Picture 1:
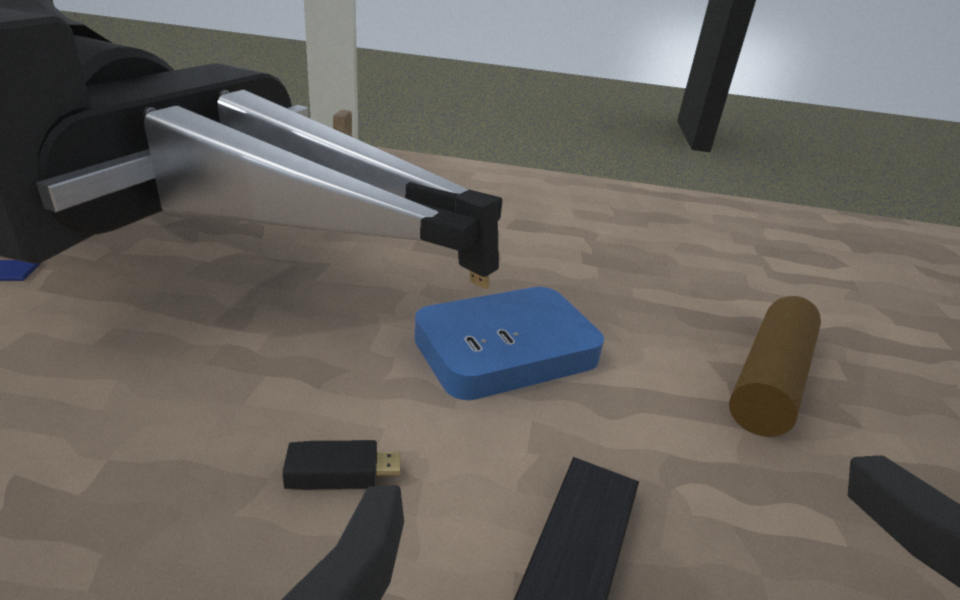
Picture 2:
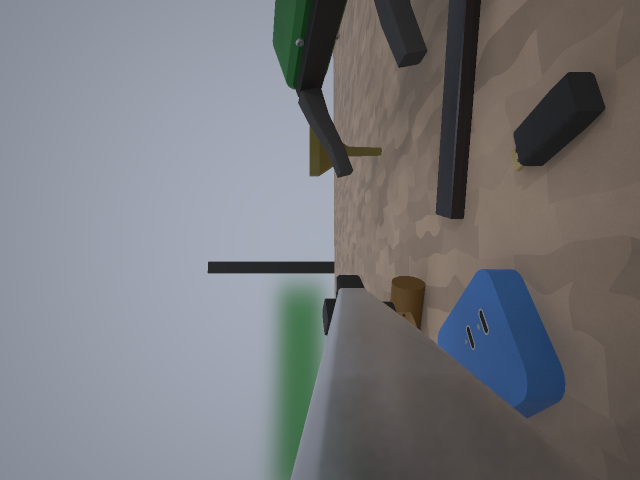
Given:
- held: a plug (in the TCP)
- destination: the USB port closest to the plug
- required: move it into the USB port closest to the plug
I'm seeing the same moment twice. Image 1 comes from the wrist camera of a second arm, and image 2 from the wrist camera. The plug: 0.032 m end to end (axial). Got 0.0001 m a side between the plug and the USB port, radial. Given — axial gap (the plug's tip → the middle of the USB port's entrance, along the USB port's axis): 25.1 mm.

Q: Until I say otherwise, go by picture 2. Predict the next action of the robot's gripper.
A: Tilt the plug's tail end 3.4° down in the image and 7.4° away from the camera, pivoting on its tip. Roll it 20.4° clockwise, as seen from its tail end. Then guide it straight in.

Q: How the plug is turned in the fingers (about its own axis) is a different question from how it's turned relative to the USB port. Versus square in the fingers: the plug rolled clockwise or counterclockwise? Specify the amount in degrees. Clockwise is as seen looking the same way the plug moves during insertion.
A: 20.2° clockwise
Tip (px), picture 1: (479, 284)
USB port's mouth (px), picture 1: (473, 343)
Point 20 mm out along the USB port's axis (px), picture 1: (478, 297)
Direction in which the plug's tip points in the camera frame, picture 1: [0.04, 0.82, 0.58]
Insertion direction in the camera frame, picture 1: [-0.09, 0.85, 0.53]
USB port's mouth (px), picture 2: (483, 321)
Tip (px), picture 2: (413, 321)
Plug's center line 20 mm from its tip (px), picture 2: (358, 318)
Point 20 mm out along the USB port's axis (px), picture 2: (427, 321)
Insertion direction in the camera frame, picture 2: [1.00, 0.00, 0.00]
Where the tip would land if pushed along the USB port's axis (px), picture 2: (483, 321)
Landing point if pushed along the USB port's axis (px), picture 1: (473, 343)
